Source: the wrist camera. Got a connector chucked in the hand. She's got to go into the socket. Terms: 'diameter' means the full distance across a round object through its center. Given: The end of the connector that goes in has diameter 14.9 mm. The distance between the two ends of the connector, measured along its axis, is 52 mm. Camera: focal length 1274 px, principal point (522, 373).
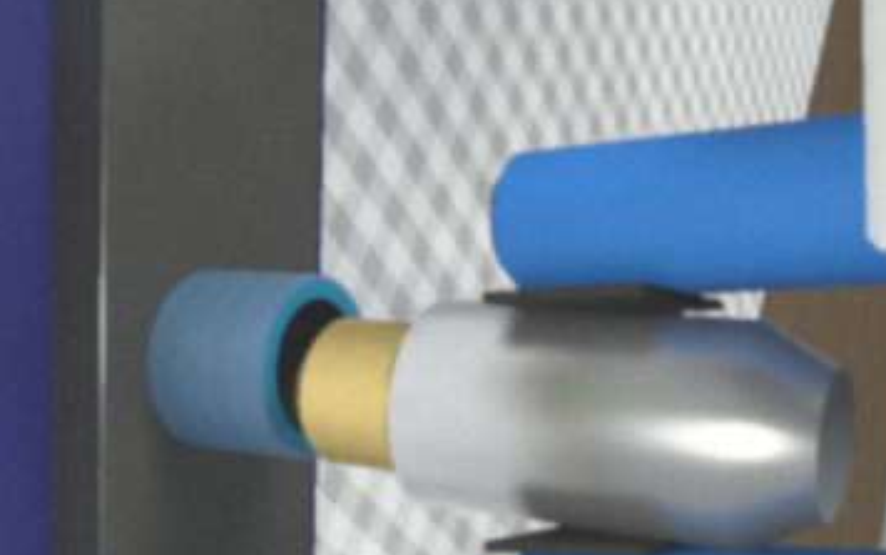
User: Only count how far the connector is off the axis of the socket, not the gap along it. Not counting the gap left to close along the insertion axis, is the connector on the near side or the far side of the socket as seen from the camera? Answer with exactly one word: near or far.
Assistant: near

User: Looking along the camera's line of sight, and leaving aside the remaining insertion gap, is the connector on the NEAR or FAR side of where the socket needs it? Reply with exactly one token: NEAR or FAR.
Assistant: NEAR

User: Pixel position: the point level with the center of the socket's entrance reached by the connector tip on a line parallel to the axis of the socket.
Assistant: (274, 384)

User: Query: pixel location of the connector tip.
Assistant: (327, 388)

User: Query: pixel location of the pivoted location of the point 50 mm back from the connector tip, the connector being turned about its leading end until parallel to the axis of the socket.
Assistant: (813, 431)

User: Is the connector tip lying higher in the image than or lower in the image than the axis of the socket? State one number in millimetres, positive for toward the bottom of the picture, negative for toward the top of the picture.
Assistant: 2

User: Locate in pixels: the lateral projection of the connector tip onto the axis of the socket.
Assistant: (368, 371)

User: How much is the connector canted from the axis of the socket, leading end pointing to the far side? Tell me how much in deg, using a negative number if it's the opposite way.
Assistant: 1

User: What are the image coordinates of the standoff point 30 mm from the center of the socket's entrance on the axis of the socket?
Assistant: (565, 386)

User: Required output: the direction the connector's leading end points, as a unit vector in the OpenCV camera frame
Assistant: [-0.89, -0.08, 0.45]

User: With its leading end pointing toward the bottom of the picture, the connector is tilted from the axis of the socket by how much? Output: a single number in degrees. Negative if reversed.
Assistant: -1

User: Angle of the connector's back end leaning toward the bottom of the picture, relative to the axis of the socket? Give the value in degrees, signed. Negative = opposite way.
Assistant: 1

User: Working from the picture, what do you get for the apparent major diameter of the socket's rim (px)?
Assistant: 139 px

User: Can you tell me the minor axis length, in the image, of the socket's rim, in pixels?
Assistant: 81 px

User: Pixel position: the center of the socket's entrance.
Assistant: (317, 367)

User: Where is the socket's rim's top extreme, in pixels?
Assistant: (323, 297)

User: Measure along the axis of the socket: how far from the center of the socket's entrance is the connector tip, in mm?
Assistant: 7 mm
